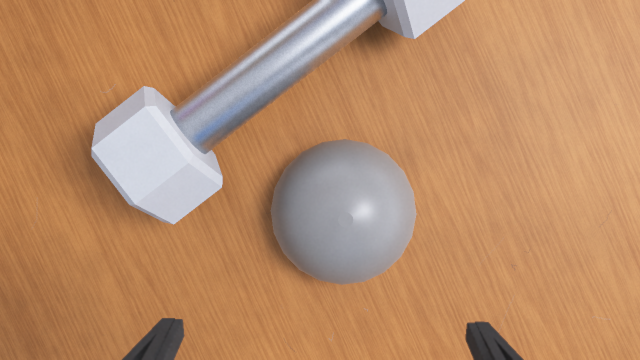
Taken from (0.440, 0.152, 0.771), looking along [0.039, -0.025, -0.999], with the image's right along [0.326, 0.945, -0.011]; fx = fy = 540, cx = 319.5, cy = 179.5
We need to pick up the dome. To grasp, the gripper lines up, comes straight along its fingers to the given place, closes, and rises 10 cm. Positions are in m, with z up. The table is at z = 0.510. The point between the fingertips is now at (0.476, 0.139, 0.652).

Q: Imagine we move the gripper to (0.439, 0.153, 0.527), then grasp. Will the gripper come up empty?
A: Yes.

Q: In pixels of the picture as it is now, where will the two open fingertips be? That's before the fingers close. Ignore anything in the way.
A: (257, 153) and (397, 154)
